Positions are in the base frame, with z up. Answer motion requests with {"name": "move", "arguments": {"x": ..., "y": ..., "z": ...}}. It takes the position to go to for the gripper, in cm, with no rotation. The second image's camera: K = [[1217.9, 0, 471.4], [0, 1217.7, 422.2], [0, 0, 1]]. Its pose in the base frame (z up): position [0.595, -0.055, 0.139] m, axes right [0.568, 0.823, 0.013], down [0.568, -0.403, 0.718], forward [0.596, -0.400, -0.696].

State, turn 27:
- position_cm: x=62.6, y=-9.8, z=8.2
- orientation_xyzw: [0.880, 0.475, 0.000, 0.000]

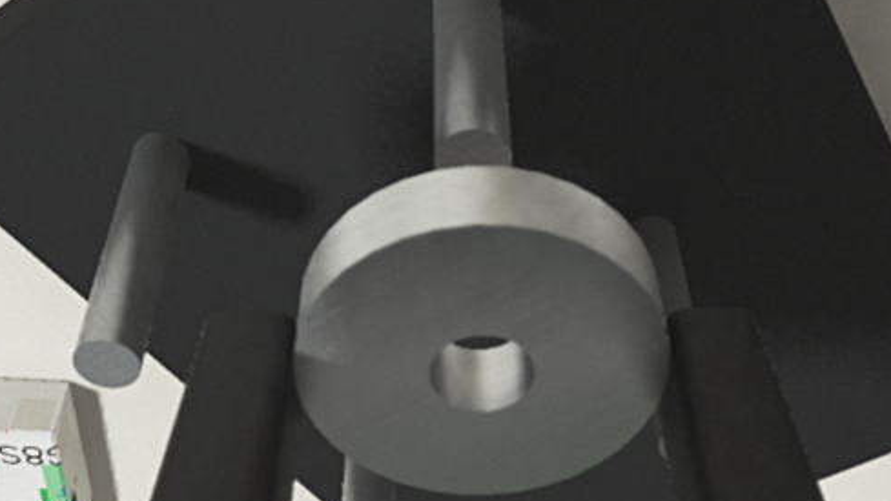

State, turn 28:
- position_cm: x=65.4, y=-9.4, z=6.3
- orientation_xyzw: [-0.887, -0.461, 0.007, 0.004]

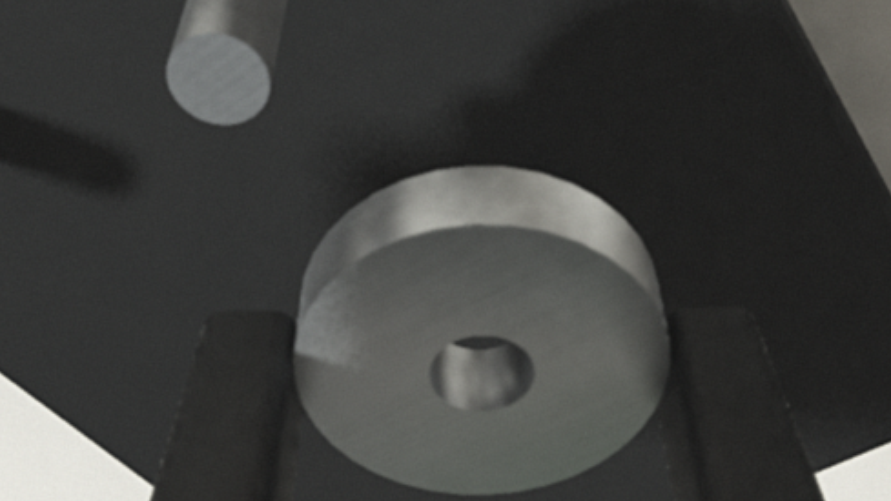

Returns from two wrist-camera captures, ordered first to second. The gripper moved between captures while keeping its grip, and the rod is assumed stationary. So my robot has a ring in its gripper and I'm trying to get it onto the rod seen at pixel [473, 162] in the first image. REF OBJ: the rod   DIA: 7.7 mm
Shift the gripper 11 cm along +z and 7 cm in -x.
{"name": "move", "arguments": {"x": 58.4, "y": -9.4, "z": 17.3}}
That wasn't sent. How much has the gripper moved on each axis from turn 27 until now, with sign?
x=2.8, y=0.4, z=-1.9
